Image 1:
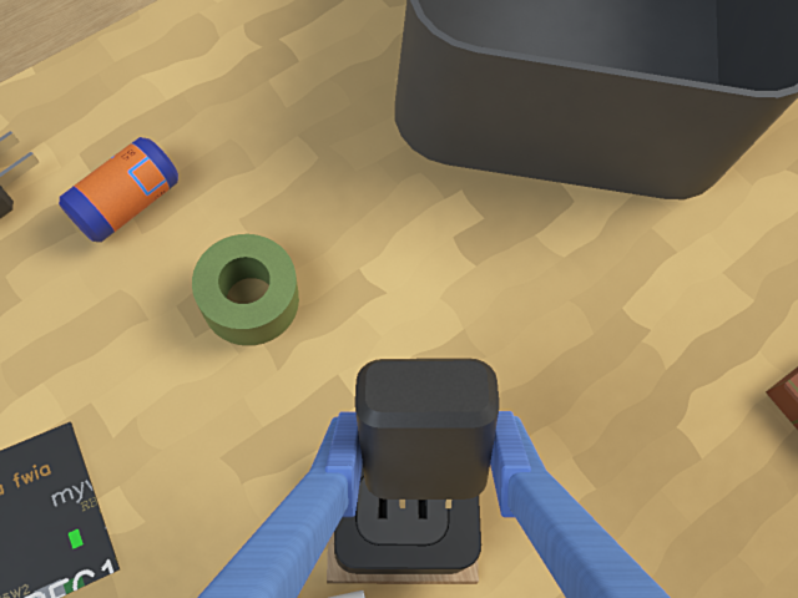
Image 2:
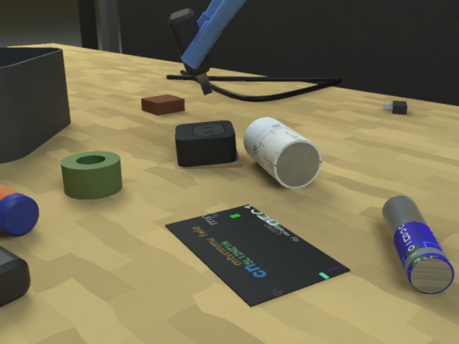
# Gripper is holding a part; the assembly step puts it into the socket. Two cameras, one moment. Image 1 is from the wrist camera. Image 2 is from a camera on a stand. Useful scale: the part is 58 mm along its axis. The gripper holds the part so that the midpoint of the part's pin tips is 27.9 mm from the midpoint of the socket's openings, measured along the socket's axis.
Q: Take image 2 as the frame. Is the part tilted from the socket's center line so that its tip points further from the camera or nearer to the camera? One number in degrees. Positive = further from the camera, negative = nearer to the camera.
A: 6
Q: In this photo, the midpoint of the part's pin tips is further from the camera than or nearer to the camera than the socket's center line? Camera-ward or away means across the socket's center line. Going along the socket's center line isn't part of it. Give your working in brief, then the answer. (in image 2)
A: Tip at (207, 91), socket at (208, 129)
Gap along the axis ≈ 27.9 mm
Pushed straight in, it lands at (211, 128)
Its miss has a component of 1.5 px further from the camera
Scale that way ≈ 0.35 px/mm
Offset = 1.5 / 0.35 = 4.3 mm
=> further
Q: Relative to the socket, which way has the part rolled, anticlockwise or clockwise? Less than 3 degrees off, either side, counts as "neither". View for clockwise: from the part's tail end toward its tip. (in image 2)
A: neither
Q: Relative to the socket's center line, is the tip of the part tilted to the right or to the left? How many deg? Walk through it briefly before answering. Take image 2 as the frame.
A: Tip at (207, 91)
50 mm back along its center line: (184, 25)
If it were straight, that would be at (201, 20)
The difference has a component of 17.8 px to the left
At about 1.44 px/mm, that's 17.8 / 1.44 = 12.4 mm
Its tail end leans asin(12.4 / 50) = 14° that way, so its tip points to the right
=> right, 14 degrees
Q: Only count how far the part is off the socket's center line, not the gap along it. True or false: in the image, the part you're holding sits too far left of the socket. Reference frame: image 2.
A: False
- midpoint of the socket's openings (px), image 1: (402, 506)
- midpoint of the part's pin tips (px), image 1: (425, 498)
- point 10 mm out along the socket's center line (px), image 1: (405, 501)
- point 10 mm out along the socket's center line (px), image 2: (207, 116)
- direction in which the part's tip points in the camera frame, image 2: [0.31, 0.84, 0.44]
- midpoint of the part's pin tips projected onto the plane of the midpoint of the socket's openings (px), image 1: (415, 513)
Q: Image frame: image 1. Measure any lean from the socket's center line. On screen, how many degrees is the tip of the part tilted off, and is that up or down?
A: 14°, down
